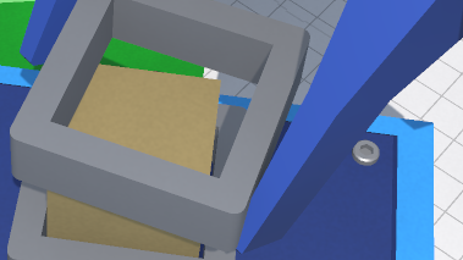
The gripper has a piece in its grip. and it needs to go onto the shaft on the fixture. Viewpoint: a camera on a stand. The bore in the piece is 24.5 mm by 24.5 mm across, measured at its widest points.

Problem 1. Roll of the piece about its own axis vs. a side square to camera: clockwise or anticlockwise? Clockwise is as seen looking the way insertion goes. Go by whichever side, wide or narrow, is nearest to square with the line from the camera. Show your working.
Across its leading end, its midline runs from (53, 88) to (270, 160)
Square to the camera, that would run from (45, 112) to (275, 135)
So it's rolled about 15° clockwise
=> clockwise
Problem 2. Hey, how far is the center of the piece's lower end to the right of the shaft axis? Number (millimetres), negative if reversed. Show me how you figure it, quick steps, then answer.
Leading end at (160, 123), shaft at (136, 130)
Gap along the axis ≈ 2.7 mm
Pushed straight on, it lands at (159, 134)
Its miss has a component of 22.7 px to the right
Scale that way ≈ 6.8 px/mm
Offset = 22.7 / 6.8 = 3.3 mm
=> 3.3
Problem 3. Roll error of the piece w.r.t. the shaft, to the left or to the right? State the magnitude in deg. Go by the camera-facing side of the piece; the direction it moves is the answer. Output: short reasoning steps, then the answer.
Across its leading end, its midline runs from (53, 88) to (270, 160)
Matched to the shaft, that would run from (46, 108) to (275, 139)
So it's rolled about 13° to the left
=> 13 deg left
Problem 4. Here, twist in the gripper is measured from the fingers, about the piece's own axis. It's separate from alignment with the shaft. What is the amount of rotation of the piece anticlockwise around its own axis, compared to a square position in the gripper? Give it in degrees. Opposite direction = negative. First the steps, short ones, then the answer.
Across its leading end, its midline runs from (53, 88) to (270, 160)
Square in the fingers, that would run from (83, 54) to (242, 198)
So it's rolled about 27° anticlockwise
=> 27
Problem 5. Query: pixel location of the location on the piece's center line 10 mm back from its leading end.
(164, 82)
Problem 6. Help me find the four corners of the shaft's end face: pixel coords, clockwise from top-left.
(72, 60), (221, 80), (206, 205), (47, 183)
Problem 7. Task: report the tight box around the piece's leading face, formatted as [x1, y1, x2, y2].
[7, 7, 303, 256]
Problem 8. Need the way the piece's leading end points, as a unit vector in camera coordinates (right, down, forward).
[-0.03, 0.63, 0.78]
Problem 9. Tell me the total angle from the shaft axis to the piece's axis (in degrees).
1
